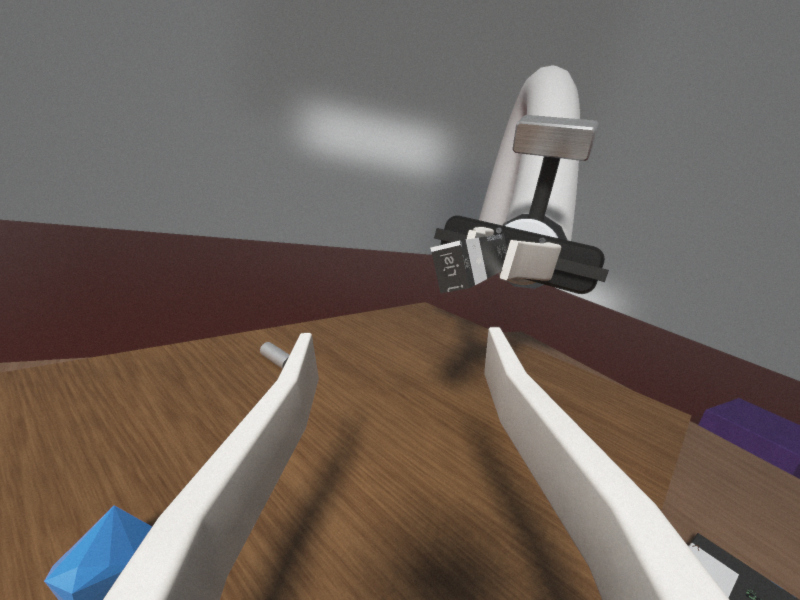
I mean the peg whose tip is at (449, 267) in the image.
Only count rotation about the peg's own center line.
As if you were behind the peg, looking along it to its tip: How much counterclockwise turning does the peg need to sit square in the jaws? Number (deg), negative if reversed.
27
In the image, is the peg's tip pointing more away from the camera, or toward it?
Toward
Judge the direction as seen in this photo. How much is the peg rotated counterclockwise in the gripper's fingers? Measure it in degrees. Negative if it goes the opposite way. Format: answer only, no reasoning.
27
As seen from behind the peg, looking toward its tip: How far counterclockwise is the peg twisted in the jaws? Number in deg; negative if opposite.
-27
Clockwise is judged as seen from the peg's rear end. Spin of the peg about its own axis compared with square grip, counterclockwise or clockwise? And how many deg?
Clockwise, 27°
